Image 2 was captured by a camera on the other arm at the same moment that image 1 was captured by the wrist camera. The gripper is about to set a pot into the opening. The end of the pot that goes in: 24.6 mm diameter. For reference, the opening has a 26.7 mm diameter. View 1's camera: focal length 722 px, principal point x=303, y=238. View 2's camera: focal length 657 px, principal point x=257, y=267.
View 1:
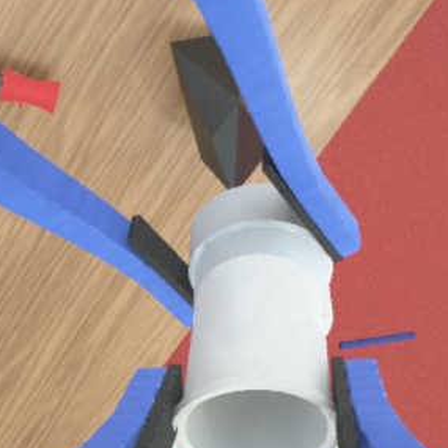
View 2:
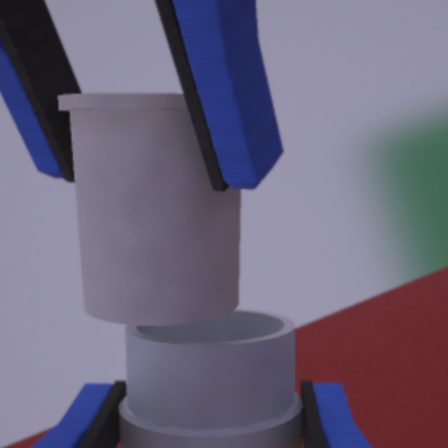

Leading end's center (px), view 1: x=259, y=300
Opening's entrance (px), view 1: x=263, y=321
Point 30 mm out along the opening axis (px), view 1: x=269, y=445
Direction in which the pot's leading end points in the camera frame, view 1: [-0.03, -0.64, 0.76]
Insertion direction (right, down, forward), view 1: [-0.08, -0.69, 0.72]
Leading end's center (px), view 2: x=162, y=303
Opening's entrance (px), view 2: x=210, y=324
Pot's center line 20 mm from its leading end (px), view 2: x=159, y=179
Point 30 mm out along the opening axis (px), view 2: x=209, y=157
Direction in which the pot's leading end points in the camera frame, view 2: [-0.01, 0.98, 0.21]
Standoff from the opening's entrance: 6 mm
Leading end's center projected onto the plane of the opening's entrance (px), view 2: x=163, y=340
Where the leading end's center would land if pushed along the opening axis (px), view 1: x=258, y=277
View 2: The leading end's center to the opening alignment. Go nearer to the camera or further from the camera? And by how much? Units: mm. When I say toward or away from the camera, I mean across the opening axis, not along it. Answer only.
11 mm further
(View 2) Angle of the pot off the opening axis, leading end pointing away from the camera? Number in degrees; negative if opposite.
4
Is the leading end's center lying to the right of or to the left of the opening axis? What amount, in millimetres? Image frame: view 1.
1 mm left
